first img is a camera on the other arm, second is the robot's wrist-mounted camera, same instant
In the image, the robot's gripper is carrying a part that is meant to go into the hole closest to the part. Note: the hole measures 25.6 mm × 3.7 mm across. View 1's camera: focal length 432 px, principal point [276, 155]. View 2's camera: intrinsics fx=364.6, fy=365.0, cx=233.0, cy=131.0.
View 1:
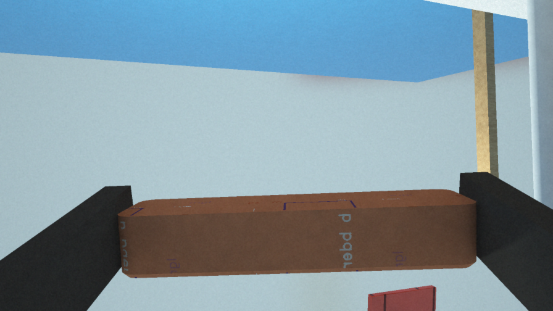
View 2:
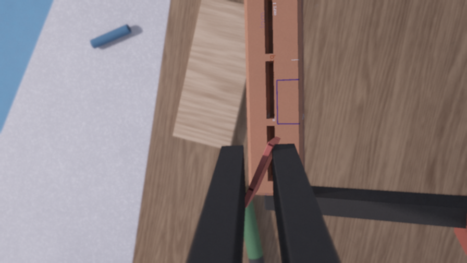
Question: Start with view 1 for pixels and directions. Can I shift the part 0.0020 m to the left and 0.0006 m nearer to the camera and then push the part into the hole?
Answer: Not yet. Swing the part's tail end 2.7 degrees to the right and 3.2 degrees further from the camera, pivoting on its leading end. Roll it 24.0 degrees anticlockwise, as seen from its tail end. Then make that move, and slide it straight in.
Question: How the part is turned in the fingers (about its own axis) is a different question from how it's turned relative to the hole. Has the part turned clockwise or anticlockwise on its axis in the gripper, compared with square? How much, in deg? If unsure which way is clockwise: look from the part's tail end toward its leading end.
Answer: 25.3 degrees clockwise
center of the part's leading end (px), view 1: [403, 290]
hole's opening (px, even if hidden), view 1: [395, 255]
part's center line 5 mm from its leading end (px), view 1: [402, 306]
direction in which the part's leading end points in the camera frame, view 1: [0.02, -1.00, -0.04]
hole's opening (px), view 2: [271, 153]
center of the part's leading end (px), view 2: [267, 162]
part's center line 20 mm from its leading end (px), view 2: [261, 170]
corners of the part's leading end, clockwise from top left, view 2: [276, 136], [280, 138], [258, 189], [254, 187]
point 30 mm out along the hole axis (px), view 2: [260, 167]
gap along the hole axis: 0.0111 m
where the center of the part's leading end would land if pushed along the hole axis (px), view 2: [270, 158]
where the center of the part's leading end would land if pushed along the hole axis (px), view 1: [402, 255]
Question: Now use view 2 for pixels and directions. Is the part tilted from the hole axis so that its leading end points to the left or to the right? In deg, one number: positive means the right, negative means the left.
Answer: -2.3
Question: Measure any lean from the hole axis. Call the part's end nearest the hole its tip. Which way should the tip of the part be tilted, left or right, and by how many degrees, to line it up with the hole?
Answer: Right, 2.3 degrees
